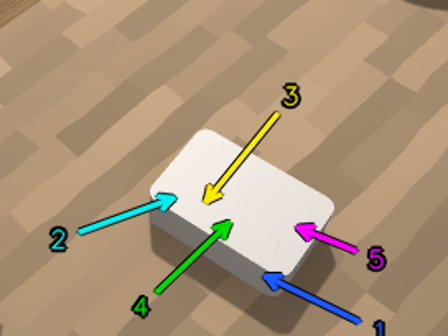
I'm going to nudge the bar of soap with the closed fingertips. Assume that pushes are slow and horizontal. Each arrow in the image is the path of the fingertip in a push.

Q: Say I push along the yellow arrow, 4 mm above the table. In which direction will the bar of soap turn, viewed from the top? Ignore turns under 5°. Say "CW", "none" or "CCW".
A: CCW
